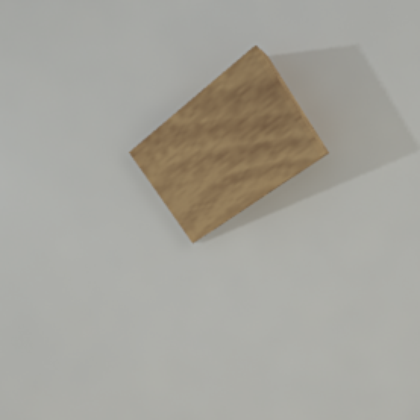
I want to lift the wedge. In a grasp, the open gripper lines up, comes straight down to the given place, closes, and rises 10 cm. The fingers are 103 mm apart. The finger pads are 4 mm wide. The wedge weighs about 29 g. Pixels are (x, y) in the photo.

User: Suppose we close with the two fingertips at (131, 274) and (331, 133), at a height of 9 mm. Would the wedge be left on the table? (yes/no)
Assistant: yes
